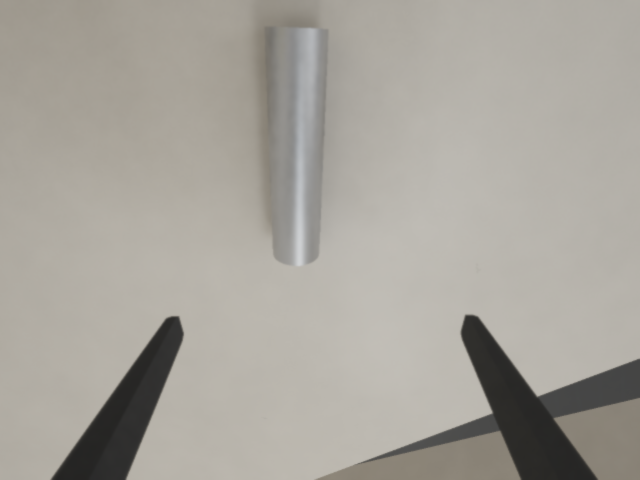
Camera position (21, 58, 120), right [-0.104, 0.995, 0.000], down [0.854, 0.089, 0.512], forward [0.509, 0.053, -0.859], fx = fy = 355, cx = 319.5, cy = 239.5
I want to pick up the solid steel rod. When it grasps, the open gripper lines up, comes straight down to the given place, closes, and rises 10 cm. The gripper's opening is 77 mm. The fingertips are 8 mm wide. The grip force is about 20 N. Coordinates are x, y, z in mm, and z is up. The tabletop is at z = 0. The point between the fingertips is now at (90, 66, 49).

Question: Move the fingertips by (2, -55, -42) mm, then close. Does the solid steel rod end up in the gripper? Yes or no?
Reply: No
